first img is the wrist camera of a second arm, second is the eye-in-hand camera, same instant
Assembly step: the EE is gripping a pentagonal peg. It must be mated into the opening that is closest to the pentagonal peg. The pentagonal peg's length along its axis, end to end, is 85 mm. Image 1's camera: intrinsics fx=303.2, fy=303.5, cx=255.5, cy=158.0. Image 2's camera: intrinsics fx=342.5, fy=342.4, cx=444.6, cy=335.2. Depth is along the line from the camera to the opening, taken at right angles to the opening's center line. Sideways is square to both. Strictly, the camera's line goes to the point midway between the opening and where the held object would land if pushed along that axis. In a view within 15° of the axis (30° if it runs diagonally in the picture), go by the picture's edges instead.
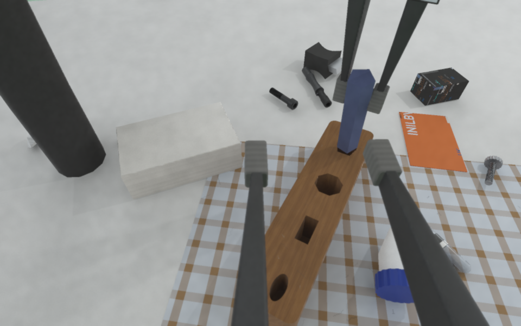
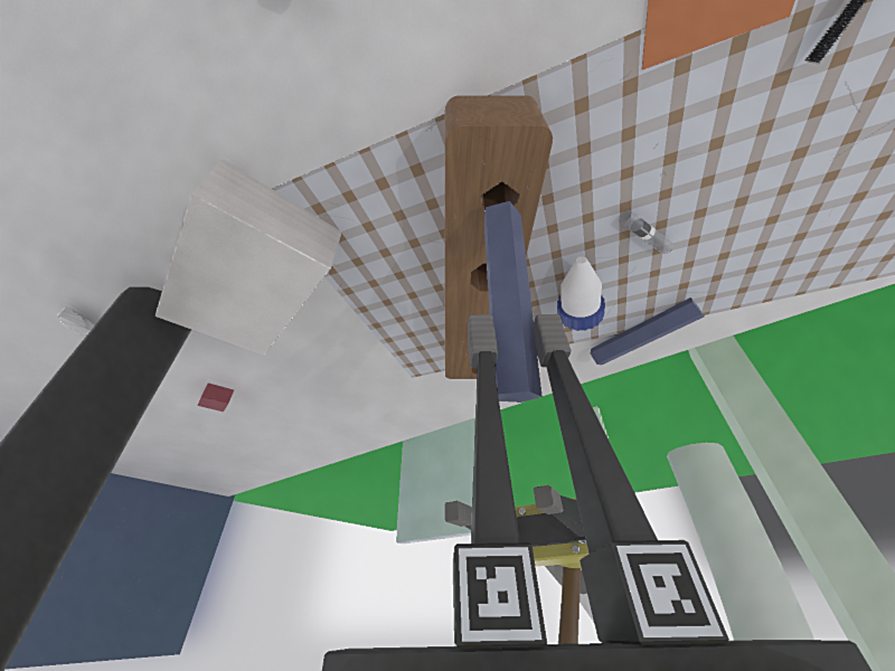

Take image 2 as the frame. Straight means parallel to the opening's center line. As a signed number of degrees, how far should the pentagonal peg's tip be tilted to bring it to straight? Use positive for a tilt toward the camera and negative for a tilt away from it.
-14°
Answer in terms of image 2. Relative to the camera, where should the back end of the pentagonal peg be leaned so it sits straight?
Toward the camera
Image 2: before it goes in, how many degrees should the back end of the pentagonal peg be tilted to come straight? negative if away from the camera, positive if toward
+14°
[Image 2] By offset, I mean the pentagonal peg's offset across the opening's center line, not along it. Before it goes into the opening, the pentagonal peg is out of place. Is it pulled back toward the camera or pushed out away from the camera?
Pushed out
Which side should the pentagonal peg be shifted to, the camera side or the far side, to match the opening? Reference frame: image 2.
The camera side, 2.8 mm.
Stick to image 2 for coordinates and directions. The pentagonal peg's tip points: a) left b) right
b
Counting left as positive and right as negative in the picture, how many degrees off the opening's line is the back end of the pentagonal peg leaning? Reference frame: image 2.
5°
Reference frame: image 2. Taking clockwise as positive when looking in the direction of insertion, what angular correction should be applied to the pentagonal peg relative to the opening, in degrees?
-16°
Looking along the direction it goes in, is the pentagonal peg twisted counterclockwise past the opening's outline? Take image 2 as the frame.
No.
